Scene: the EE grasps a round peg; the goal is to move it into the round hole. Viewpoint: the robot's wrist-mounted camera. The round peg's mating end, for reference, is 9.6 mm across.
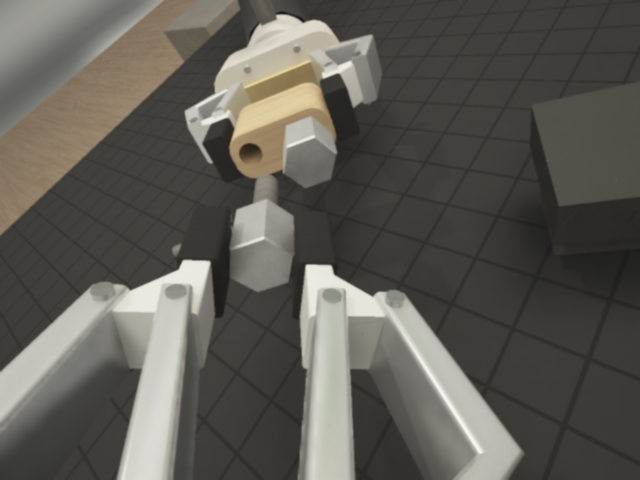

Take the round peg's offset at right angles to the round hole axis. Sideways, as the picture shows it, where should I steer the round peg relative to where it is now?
Further left
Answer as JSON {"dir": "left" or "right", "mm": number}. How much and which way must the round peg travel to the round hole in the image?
{"dir": "left", "mm": 9}
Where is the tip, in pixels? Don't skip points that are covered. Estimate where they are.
(267, 185)
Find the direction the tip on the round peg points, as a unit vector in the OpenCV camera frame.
[-0.08, -0.59, 0.80]
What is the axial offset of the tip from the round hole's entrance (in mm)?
24 mm
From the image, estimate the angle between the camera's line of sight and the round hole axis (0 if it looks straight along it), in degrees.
24.1 deg
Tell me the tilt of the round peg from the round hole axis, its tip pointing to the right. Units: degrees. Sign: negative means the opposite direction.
0.0
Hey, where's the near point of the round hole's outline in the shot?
(252, 143)
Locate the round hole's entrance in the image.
(250, 154)
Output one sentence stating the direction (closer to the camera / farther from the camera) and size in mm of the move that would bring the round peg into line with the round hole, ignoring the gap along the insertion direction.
Move it 2 mm closer to the camera.
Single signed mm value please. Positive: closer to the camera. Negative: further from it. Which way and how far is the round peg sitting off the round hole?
-2
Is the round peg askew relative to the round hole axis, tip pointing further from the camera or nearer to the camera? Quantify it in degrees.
0.0 deg
